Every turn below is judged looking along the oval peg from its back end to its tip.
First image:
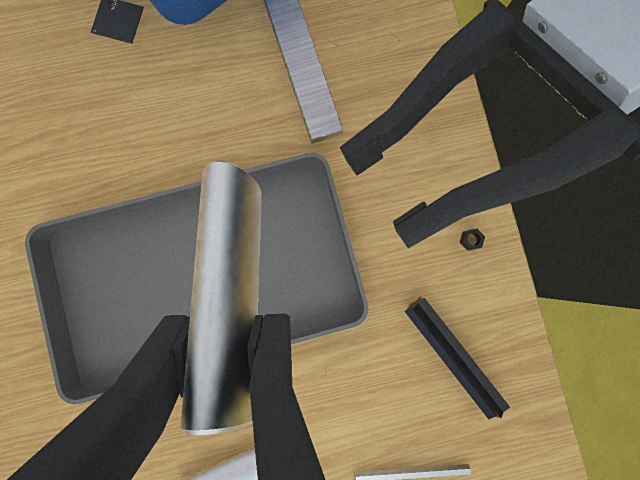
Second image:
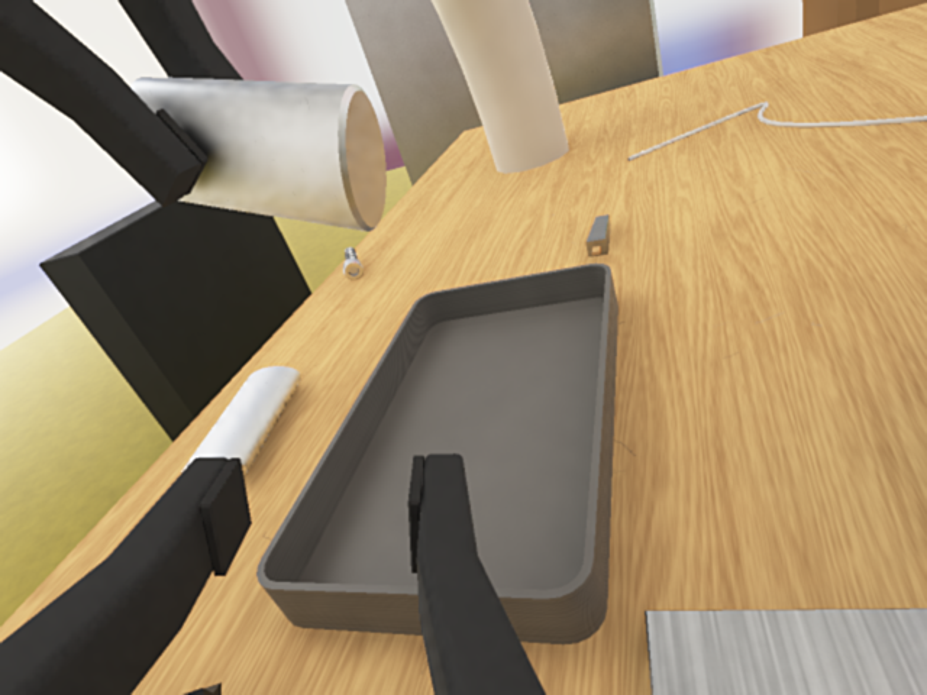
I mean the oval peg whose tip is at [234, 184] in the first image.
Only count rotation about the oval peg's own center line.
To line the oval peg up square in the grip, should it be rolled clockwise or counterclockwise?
Clockwise
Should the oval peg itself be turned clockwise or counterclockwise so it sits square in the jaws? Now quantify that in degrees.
Clockwise, 6°
